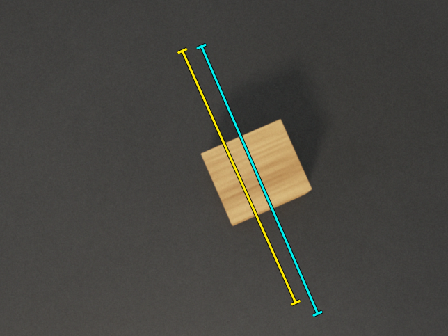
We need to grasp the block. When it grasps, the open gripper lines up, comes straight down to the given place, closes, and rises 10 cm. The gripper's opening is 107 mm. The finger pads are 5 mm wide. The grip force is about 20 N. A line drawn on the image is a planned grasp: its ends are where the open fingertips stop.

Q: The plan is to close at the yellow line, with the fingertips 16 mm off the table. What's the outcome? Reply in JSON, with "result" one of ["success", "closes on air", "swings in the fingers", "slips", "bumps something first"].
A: {"result": "success"}
